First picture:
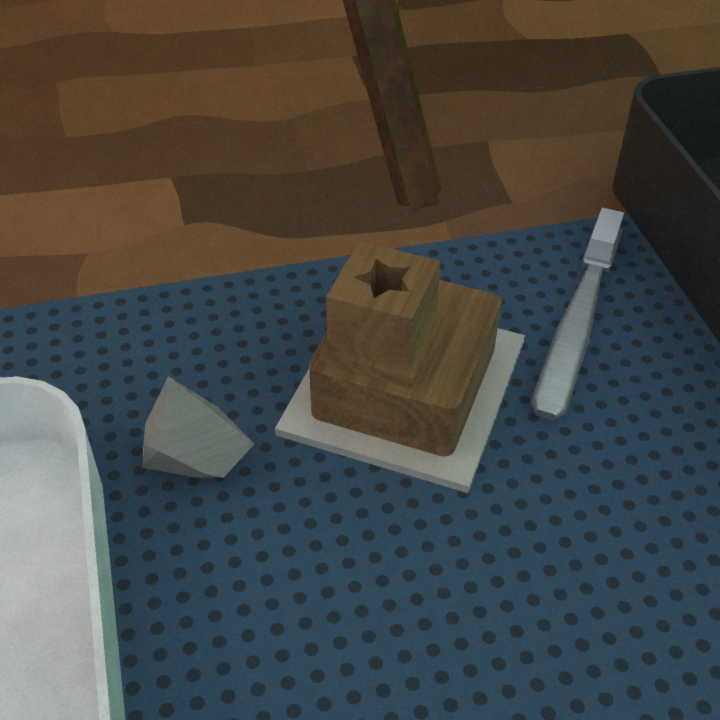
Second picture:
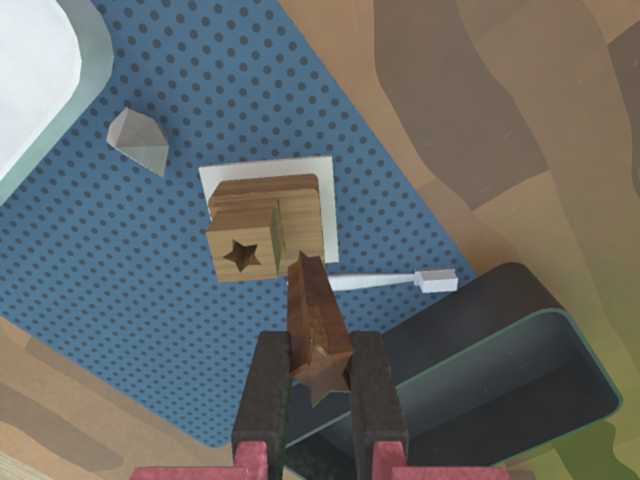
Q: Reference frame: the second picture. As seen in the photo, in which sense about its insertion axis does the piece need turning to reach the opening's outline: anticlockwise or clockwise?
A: anticlockwise
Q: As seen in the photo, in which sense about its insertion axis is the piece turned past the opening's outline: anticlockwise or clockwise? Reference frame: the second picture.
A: clockwise
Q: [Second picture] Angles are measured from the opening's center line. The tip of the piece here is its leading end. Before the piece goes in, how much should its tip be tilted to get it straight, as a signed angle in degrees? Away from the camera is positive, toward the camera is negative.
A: -19°
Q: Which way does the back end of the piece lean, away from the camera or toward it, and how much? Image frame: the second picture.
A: Toward the camera, 19 degrees.
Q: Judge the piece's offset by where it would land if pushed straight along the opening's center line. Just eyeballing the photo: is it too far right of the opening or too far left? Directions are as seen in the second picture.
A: It's too far right.
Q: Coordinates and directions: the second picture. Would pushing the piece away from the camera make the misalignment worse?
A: No
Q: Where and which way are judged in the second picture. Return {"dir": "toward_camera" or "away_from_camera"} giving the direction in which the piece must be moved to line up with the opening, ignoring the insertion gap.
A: {"dir": "away_from_camera"}
